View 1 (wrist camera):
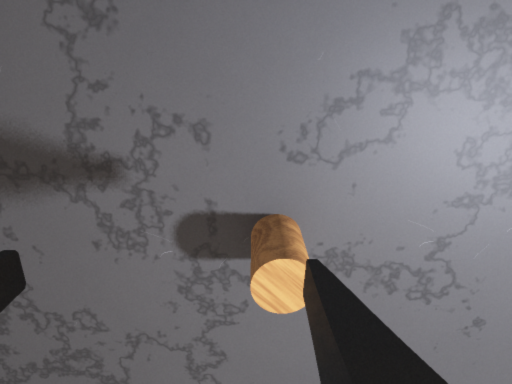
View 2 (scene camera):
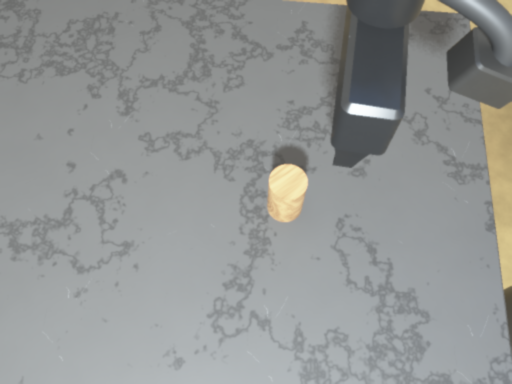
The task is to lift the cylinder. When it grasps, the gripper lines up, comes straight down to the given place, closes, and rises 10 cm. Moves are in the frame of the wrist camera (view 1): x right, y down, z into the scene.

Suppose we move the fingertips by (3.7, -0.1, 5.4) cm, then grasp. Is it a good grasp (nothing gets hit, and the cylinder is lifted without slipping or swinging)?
No

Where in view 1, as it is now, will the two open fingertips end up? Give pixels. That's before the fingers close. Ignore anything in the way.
(184, 237) and (363, 243)

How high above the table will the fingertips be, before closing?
4.1 cm

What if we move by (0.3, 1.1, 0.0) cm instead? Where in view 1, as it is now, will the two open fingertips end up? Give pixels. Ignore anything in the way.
(33, 305) and (314, 313)

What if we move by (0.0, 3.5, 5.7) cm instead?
(110, 312) and (286, 316)

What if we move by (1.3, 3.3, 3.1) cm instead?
(113, 331) and (324, 336)
